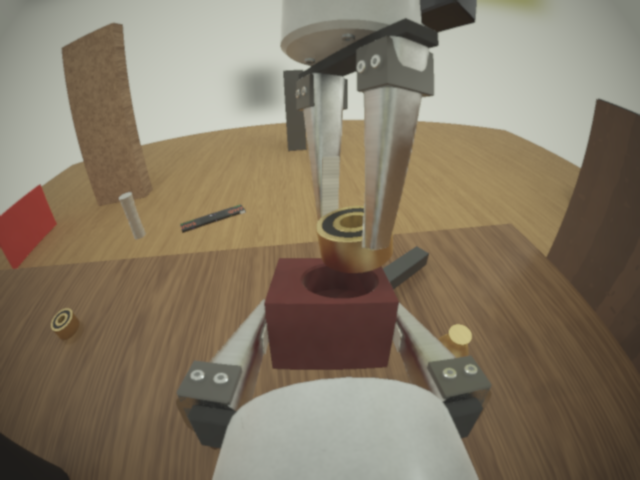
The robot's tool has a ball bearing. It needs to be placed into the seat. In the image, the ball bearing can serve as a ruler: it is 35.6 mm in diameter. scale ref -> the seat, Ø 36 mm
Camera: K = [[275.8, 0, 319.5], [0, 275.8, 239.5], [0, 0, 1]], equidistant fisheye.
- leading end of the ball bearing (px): (356, 250)
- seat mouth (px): (339, 278)
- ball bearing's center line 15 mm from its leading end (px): (354, 223)
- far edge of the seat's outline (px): (341, 263)
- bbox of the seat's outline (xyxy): [303, 263, 376, 297]
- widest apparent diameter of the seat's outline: 74 px
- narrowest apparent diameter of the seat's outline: 34 px
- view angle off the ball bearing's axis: 57°
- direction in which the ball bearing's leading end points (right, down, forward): [0.15, 0.86, 0.49]
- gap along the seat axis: 12.2 mm
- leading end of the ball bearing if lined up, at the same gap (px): (340, 255)
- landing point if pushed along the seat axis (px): (355, 273)

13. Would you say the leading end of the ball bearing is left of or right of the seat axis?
right

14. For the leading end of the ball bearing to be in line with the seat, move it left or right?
left

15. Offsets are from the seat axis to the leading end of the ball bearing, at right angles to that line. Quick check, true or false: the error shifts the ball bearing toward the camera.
False

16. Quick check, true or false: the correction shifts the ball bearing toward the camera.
True

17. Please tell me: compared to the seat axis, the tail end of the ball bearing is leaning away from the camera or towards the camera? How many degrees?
towards, 11°

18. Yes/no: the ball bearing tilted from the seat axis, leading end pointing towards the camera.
no

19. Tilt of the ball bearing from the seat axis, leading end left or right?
right
